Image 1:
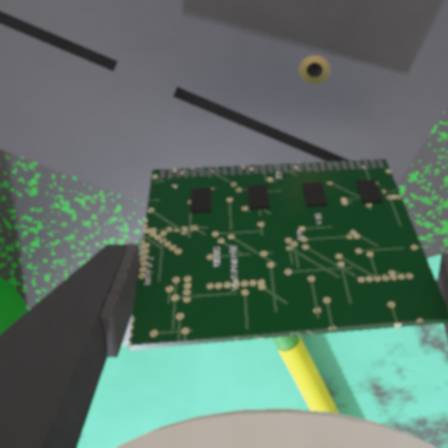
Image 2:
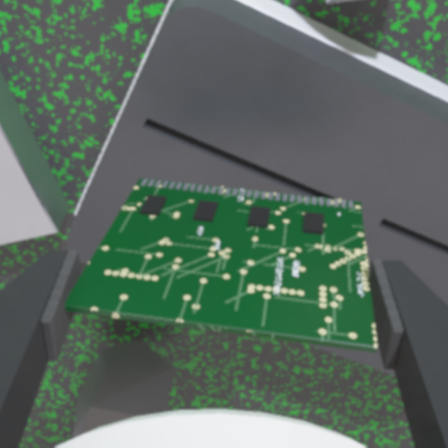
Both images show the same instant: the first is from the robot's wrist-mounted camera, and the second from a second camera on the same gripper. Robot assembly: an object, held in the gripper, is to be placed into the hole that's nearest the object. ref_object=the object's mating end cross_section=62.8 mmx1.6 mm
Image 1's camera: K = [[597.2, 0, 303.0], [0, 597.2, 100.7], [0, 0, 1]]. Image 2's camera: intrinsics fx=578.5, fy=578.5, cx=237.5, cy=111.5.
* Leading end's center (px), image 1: (271, 166)
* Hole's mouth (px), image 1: (279, 135)
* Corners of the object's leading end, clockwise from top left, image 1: (156, 168), (381, 158), (381, 163), (157, 173)
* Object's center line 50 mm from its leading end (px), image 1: (293, 318)
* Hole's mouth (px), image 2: (242, 164)
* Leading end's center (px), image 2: (247, 191)
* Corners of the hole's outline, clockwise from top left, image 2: (147, 118), (337, 198), (331, 206), (142, 127)
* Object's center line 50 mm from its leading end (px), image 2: (218, 315)
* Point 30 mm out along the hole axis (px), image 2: (242, 227)
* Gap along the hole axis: 15.4 mm
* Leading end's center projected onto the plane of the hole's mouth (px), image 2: (247, 161)
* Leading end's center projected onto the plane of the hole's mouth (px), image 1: (274, 138)
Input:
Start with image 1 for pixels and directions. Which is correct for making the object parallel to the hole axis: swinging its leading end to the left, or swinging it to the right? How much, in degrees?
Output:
Right, 7°
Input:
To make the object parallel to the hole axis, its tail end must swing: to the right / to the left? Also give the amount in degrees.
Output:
Left, 7°
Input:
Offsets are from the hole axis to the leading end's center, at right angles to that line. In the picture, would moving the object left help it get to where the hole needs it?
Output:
No
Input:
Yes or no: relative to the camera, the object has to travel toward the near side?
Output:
Yes
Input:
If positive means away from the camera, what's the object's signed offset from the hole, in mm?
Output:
+0.9 mm
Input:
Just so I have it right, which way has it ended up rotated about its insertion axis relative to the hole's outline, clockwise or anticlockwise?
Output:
Anticlockwise
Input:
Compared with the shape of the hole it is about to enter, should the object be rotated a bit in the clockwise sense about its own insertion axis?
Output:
Yes
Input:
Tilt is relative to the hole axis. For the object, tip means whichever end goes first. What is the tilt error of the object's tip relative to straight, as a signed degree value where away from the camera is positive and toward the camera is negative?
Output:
-5°
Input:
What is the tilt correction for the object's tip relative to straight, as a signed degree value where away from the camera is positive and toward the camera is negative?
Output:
+5°
